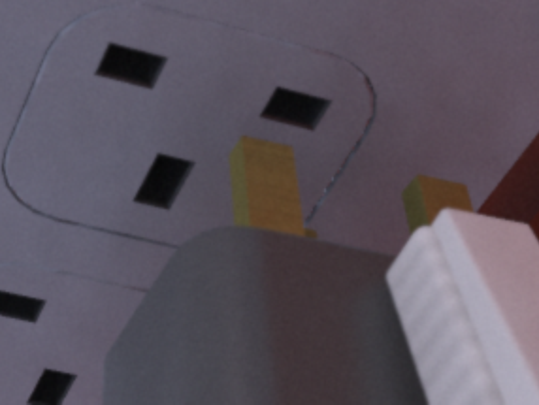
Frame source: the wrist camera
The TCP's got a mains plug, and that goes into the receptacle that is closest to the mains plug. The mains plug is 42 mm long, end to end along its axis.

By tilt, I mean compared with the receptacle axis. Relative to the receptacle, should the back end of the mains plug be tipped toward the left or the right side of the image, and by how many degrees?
Toward the right side, 6 degrees
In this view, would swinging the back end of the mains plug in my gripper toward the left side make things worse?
Yes
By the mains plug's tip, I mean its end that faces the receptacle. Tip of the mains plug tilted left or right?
Right
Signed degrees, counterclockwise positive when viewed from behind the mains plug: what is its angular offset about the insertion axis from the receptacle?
+3
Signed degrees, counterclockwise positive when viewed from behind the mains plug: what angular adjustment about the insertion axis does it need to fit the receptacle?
-3
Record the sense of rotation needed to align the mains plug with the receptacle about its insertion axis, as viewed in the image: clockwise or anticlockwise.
clockwise
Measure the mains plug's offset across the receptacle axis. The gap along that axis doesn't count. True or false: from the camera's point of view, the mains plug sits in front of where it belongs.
False
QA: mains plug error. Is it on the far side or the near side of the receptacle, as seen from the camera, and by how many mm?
Far side, 8.1 mm
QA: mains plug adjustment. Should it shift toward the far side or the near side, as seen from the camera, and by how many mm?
Near side, 8.1 mm
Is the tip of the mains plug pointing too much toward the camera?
Yes
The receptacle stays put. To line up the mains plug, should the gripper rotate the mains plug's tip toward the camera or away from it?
Rotate the tip 8° away from the camera.
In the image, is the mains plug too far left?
No
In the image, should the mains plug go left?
Yes
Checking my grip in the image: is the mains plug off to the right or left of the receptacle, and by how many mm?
Right, 13.8 mm
